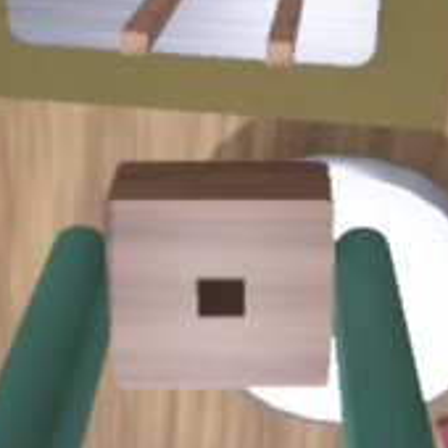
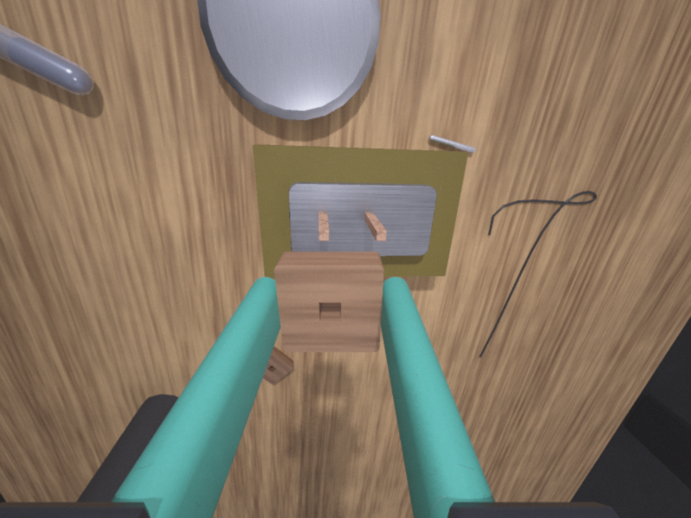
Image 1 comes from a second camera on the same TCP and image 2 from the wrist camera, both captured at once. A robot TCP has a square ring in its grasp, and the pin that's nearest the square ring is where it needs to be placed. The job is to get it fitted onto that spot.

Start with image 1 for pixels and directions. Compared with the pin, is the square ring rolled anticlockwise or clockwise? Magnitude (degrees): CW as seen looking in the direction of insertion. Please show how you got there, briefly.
Across its leading end, its midline runs from (121, 252) to (328, 252)
Matched to the pin, that would run from (121, 249) to (328, 255)
So it's rolled about 2° anticlockwise
=> 2° anticlockwise
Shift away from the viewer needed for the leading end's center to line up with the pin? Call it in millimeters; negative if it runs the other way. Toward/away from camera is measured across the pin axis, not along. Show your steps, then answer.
Image 1: leading end at (225, 252), pin at (279, 53)
Image 2: leading end at (332, 293), pin at (323, 236)
Let g be the gap along the axis, d the offset away from image 1's camera, and s the offset to the right in image 1
s ≈ -1.2 mm
In image 1 it looks 34.0 mm out along the axis: 0.39 g + 0.92 d + 0.01 s = 34.0
In image 2 it looks 21.5 mm out along the axis: 0.32 g - 0.92 d - 0.21 s = 21.5
Solving: g = 77.8 mm, d = 4.0 mm
=> -4.0
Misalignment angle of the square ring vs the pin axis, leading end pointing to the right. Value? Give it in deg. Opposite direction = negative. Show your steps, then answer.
Leading end at (225, 252)
10 mm back along its center line: (221, 290)
If it were straight, that would be at (215, 290)
The difference has a component of 6.0 px to the right
At about 6.48 px/mm, that's 6.0 / 6.48 = 0.9 mm
Its back end leans asin(0.9 / 10) = 5° that way, so its leading end points to the left
=> -5
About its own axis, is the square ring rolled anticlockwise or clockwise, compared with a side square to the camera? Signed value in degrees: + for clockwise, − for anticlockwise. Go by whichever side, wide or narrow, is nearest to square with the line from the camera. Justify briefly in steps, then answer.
Across its leading end, its midline runs from (121, 252) to (328, 252)
Square to the camera, that would run from (121, 243) to (327, 260)
So it's rolled about 5° anticlockwise
=> -5
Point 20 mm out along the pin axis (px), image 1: (271, 86)
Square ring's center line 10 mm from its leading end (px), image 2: (330, 309)
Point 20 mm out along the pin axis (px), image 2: (324, 247)
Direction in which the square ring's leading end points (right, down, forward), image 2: [0.00, -0.39, 0.92]
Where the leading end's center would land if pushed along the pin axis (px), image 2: (326, 230)
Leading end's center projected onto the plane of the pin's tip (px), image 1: (271, 65)
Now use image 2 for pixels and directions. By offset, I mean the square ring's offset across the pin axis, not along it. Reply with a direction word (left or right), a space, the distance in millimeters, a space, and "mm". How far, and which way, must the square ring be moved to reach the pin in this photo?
left 2.1 mm
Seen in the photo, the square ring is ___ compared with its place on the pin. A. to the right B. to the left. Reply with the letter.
A
